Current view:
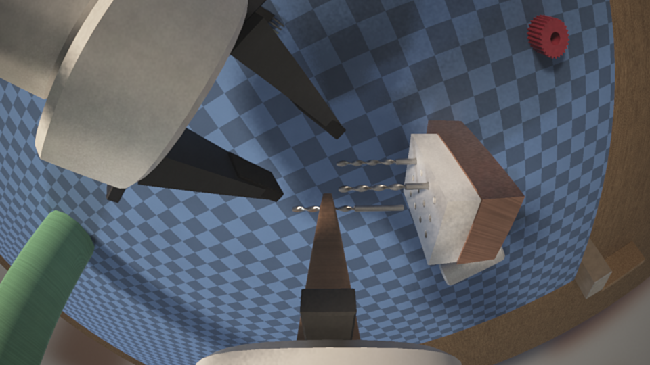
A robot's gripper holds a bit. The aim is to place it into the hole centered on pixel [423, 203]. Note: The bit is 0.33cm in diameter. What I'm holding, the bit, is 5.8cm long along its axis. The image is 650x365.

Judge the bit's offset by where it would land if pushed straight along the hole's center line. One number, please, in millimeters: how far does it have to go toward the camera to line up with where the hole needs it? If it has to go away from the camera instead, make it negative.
+7.5 mm

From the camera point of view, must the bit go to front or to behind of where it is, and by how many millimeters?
To front, 7.5 mm

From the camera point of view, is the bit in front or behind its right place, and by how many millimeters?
Behind, 7.5 mm

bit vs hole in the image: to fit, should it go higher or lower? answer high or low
high
